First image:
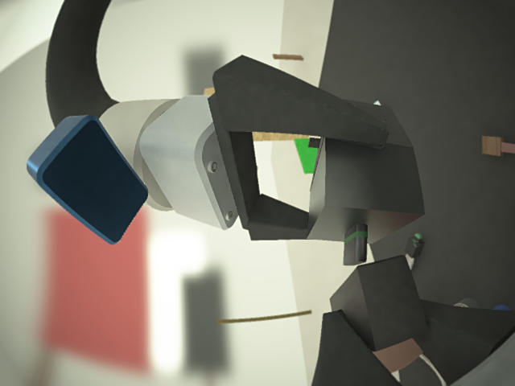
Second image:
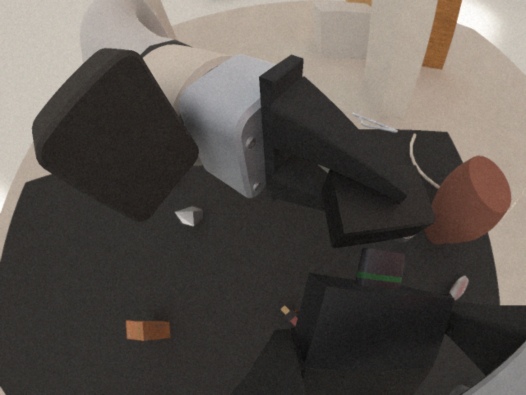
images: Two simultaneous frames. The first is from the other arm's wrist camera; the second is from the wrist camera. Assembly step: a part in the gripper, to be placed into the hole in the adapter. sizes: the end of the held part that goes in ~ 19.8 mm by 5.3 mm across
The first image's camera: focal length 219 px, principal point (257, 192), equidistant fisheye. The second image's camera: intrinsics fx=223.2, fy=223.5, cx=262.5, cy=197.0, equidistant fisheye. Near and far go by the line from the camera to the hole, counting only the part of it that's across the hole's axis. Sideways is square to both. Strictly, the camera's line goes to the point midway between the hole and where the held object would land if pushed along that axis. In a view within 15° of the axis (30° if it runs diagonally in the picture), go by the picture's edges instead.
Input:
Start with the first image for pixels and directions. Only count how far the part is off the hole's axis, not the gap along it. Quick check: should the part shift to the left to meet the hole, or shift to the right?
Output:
It should shift to the right.
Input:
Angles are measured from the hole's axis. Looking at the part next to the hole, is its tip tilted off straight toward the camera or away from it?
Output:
Its tip is tilted off away from the camera.
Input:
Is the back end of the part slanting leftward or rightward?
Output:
It slants rightward.
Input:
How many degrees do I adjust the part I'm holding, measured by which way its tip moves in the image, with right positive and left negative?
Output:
19.4°
